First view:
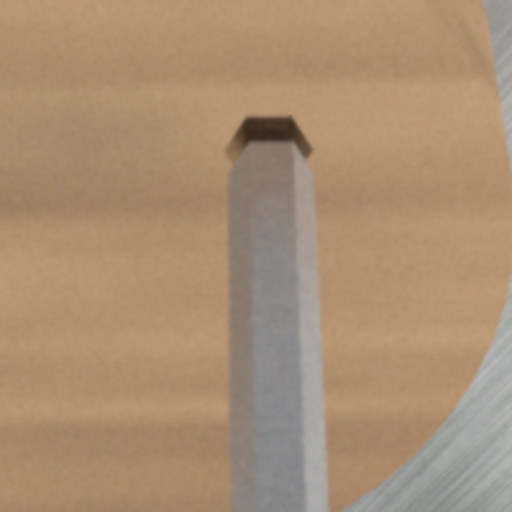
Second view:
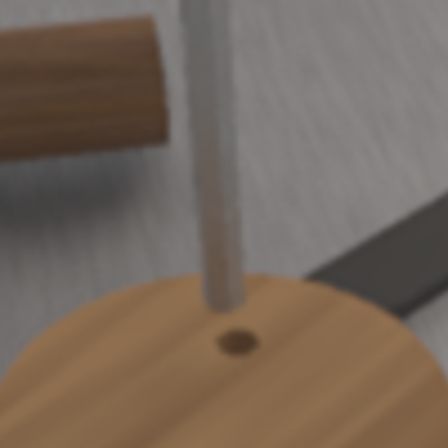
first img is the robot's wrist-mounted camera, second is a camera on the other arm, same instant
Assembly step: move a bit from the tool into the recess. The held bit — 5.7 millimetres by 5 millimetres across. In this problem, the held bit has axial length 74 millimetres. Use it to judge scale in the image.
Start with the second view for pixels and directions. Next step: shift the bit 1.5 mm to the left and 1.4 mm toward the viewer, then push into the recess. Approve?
No. That move goes the wrong way. Move the bit 1.5 mm to the right and 1.4 mm toward the viewer. Then slide it straight in.
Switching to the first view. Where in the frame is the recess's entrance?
(268, 150)
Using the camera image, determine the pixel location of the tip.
(270, 171)
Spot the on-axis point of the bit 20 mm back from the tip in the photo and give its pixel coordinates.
(275, 361)
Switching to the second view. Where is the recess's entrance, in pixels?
(237, 342)
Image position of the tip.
(224, 302)
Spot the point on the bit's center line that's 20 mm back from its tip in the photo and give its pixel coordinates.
(215, 166)
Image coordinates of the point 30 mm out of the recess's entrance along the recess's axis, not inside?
(227, 136)
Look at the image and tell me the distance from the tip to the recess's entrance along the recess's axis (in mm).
5.4
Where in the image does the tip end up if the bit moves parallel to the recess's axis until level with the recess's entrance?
(226, 336)
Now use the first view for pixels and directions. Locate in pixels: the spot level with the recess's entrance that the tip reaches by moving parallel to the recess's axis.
(268, 125)
